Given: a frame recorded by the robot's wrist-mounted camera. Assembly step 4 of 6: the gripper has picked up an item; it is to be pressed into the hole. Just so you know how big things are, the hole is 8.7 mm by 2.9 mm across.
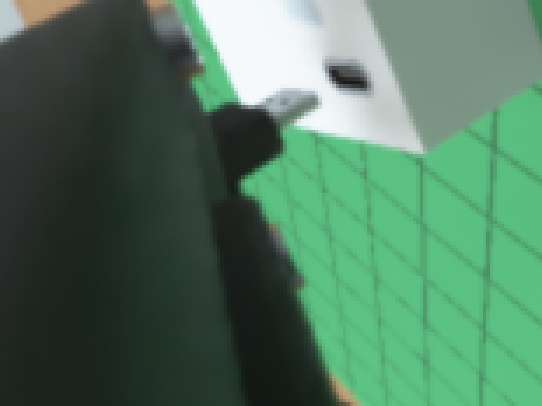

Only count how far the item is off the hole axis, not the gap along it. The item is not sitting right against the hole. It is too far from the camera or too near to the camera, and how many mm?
Too far from the camera, by 3 mm.
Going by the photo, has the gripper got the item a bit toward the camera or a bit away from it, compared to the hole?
A bit away from the camera, 3 mm.
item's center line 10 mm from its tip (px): [235, 138]
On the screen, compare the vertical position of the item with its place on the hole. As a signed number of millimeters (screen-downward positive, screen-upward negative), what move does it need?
+1 mm
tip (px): [302, 96]
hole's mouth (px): [347, 77]
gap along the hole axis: 5 mm
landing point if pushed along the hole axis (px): [335, 76]
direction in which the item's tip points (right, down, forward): [0.82, -0.51, 0.27]
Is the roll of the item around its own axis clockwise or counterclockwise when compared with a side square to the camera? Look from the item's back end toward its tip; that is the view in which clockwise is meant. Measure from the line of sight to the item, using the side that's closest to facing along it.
clockwise
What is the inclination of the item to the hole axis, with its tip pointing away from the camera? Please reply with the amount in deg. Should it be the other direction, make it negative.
3
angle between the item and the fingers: 66°
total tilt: 3°
